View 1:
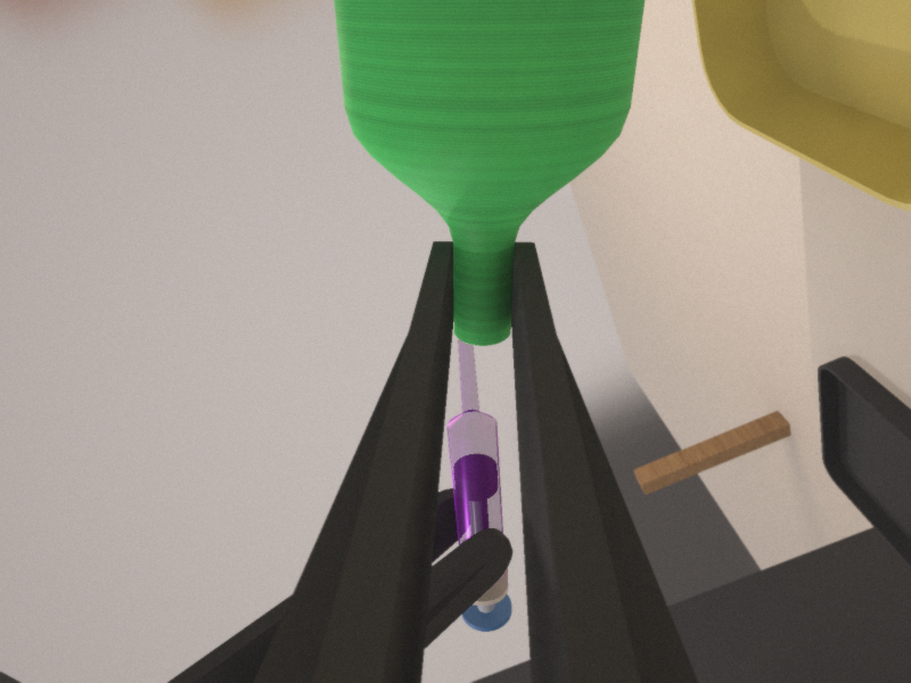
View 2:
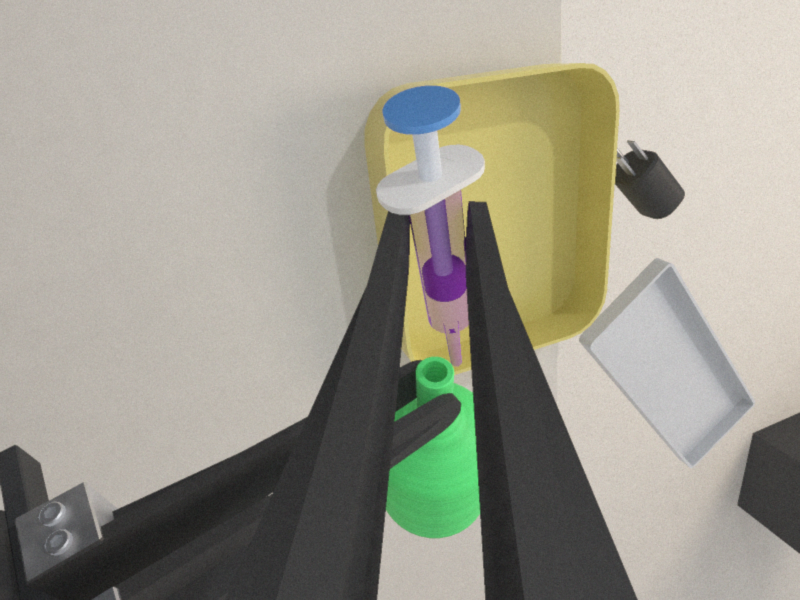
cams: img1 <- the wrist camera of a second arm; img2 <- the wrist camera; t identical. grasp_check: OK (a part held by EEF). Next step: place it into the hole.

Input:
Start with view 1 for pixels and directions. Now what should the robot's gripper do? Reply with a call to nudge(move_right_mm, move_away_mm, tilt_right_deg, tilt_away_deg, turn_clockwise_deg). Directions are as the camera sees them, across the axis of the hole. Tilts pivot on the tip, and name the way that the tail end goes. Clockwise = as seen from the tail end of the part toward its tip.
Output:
nudge(3.5, -5.1, -4, 5, 0)
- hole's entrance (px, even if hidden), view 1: (482, 332)
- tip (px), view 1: (465, 340)
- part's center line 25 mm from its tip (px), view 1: (472, 437)
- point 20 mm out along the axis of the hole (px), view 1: (480, 411)
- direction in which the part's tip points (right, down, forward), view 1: [-0.08, -0.90, -0.43]
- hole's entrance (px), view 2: (435, 371)
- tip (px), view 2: (456, 362)
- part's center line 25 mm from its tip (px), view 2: (448, 307)
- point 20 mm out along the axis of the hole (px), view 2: (435, 331)
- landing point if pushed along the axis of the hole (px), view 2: (455, 371)
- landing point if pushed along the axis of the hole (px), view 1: (465, 320)
